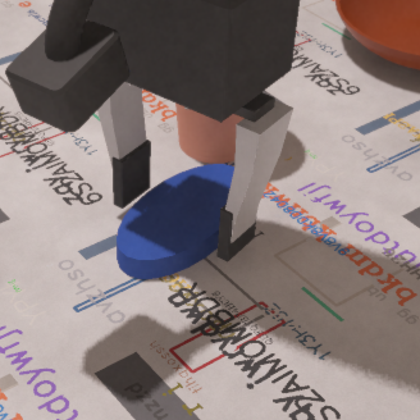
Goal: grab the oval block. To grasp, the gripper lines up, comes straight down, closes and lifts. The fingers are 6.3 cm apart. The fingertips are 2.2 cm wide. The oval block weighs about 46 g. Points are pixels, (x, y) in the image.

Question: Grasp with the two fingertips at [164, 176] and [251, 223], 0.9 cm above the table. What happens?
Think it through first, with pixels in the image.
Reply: Way in: clear.
The fingers overlap it by 0.4 cm from their tips.
Width at the pads: 4.8 cm
Once gripped, the pads press on it about 5° from head-on.
Weight: about 46 g
Center of mass: [183, 218], 1.9 cm horizontally from the middle of where it's gripped
The pads can hold that.
Answer: It's held firmly, and lifts cleanly.
